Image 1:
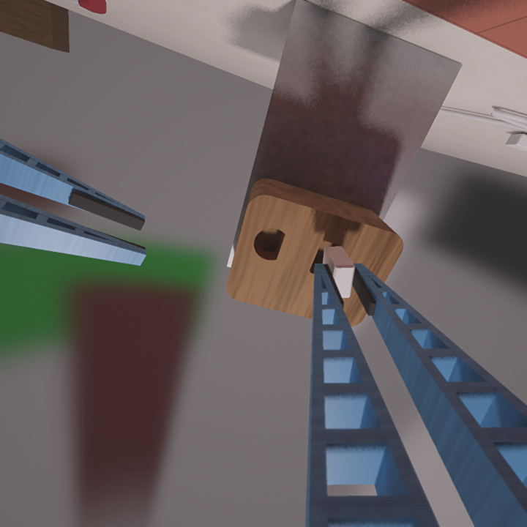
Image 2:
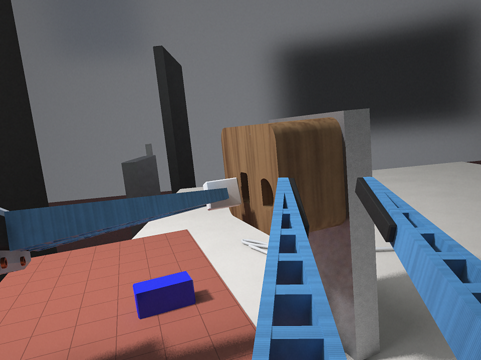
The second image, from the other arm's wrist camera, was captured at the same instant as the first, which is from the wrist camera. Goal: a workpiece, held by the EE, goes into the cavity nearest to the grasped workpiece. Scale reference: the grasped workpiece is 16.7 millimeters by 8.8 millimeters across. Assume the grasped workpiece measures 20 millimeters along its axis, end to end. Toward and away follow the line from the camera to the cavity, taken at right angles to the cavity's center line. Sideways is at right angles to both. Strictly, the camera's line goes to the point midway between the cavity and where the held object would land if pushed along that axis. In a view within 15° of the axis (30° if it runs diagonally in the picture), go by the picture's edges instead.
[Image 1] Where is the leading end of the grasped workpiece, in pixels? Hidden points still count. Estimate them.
(331, 261)

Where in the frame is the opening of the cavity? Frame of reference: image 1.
(325, 259)

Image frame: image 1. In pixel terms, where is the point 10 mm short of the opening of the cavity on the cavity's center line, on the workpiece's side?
(329, 269)

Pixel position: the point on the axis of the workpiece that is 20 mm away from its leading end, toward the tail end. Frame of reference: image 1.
(342, 282)

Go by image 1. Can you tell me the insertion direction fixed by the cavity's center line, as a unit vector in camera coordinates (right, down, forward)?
[0.00, -0.47, 0.88]

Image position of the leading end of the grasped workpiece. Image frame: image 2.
(238, 191)

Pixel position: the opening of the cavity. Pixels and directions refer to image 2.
(245, 187)

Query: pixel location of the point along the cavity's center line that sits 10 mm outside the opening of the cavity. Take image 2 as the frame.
(229, 190)

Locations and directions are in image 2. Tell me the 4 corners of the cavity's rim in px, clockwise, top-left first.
(240, 171), (247, 173), (250, 204), (243, 201)

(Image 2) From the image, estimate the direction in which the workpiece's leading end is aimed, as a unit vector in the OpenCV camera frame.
[0.94, -0.14, 0.30]

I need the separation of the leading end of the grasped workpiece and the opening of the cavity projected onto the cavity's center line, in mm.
4.1 mm

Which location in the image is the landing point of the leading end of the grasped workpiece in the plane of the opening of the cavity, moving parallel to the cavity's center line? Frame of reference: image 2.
(244, 190)

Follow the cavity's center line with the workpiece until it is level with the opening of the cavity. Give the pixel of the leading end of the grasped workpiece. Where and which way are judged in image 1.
(329, 257)

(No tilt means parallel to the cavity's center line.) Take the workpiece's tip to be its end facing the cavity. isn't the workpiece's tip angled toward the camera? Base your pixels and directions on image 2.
yes

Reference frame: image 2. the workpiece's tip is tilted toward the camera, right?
yes

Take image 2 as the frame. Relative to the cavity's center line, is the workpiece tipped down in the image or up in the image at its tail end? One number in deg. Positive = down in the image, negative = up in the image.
-1

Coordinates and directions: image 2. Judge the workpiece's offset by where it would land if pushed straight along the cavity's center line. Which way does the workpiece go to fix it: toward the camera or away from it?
Toward the camera, 1.9 mm.

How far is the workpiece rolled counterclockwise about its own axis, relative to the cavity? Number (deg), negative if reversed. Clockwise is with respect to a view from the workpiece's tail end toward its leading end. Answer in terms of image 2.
17
